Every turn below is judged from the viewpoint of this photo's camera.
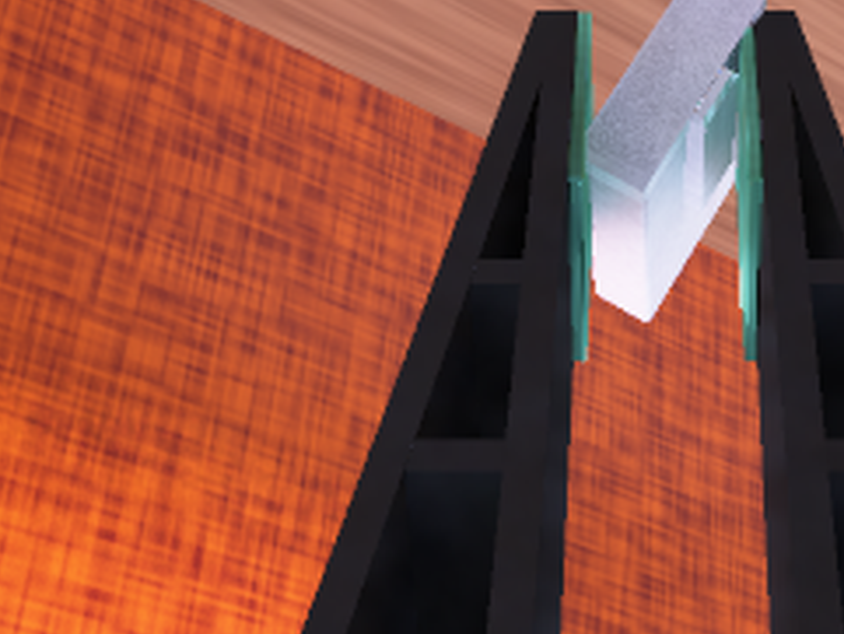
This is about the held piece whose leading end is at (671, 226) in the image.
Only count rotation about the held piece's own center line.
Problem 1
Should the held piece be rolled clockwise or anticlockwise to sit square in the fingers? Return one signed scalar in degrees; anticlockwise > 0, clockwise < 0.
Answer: 31
